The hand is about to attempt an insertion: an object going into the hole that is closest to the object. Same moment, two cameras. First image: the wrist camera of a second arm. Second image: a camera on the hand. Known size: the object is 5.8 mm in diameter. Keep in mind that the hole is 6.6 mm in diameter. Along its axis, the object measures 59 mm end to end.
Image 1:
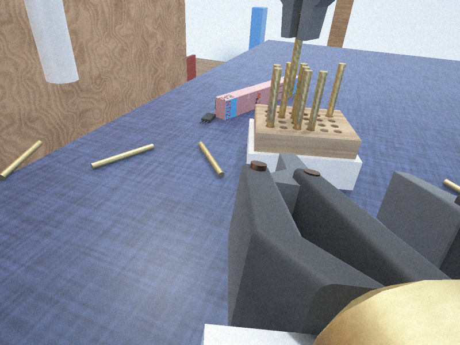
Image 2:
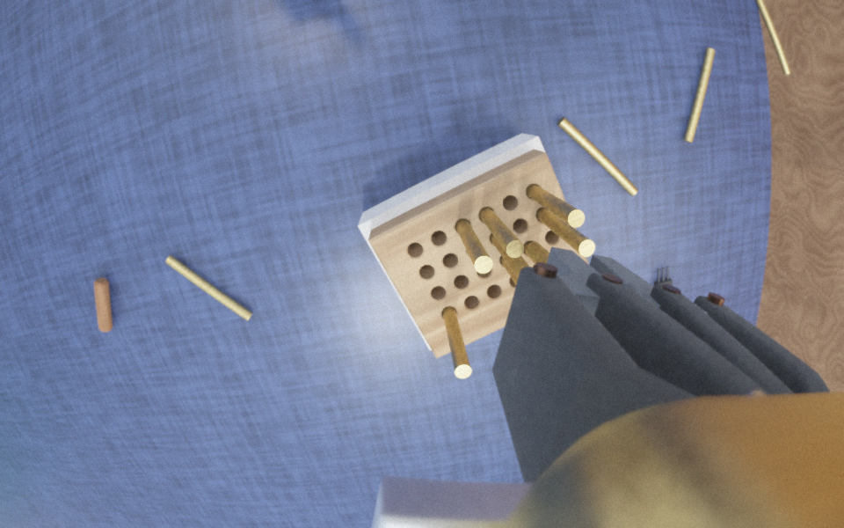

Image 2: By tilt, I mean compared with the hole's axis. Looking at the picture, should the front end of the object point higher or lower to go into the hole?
higher
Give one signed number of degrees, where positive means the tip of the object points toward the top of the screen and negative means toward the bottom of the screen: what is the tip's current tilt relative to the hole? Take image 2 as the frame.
-4
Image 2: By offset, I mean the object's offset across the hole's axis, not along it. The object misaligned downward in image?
Yes
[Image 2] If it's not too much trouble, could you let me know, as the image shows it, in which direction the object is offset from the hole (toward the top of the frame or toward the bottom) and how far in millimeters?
Toward the bottom of the frame, 3 mm
